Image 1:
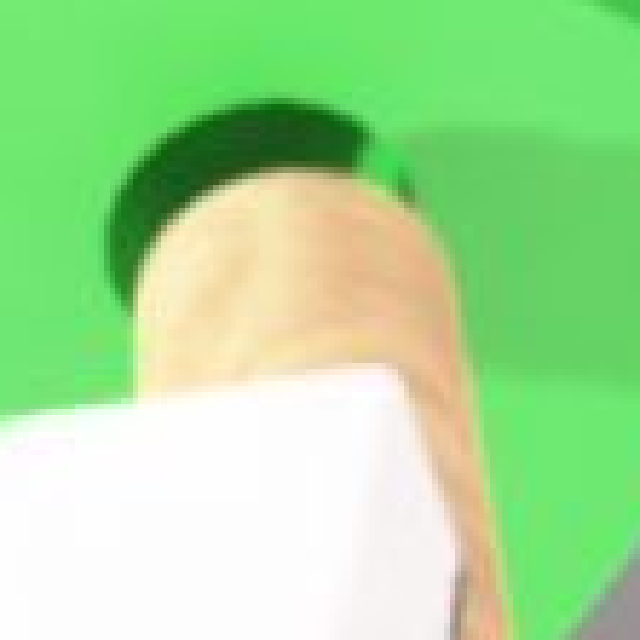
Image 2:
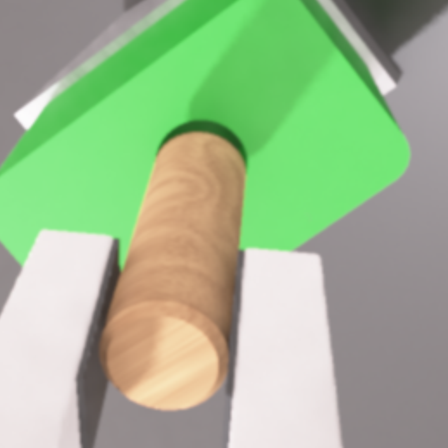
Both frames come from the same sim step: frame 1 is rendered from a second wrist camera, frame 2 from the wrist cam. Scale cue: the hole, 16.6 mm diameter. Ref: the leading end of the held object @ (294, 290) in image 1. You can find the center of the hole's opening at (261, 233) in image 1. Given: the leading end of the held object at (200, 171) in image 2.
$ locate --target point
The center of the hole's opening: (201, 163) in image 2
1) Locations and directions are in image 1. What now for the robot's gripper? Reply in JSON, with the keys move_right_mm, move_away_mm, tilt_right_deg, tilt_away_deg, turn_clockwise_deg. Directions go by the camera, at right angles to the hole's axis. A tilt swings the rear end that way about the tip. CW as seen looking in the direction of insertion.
{"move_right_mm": -0.9, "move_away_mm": 0.0, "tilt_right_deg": 6, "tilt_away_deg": 2, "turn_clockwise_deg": 0}
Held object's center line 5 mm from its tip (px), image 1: (299, 351)
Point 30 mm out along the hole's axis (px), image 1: (367, 637)
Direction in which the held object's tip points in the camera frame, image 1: [-0.10, -0.42, 0.90]
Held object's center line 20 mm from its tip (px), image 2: (187, 237)
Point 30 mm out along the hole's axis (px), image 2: (191, 246)
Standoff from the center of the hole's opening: 5.5 mm
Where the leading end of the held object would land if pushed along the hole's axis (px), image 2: (202, 158)
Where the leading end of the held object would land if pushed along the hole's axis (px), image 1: (277, 227)
